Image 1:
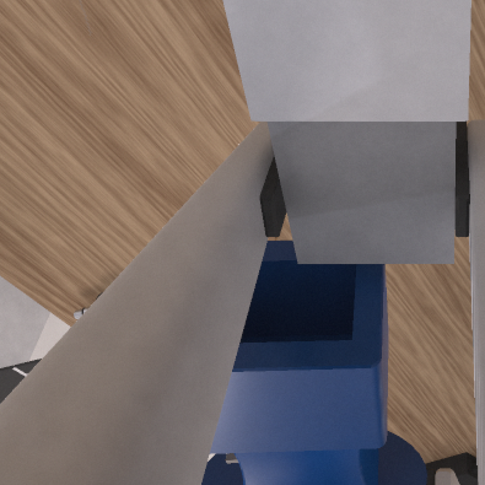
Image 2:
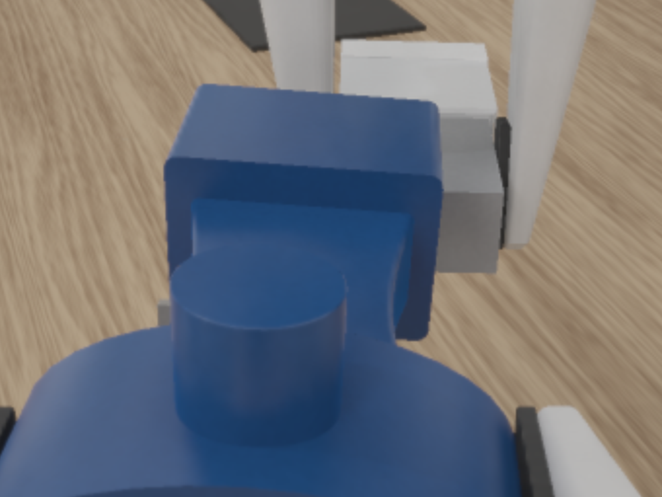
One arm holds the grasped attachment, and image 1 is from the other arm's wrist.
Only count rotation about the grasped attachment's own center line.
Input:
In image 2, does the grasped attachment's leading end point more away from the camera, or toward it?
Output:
away
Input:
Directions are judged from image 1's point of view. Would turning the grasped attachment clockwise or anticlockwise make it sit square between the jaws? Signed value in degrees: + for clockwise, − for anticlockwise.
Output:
4
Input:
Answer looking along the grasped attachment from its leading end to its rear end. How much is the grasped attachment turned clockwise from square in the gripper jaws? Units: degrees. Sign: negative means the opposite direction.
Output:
-4
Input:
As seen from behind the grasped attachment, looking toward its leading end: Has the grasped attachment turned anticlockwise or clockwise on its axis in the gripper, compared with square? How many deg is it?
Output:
clockwise, 4 degrees
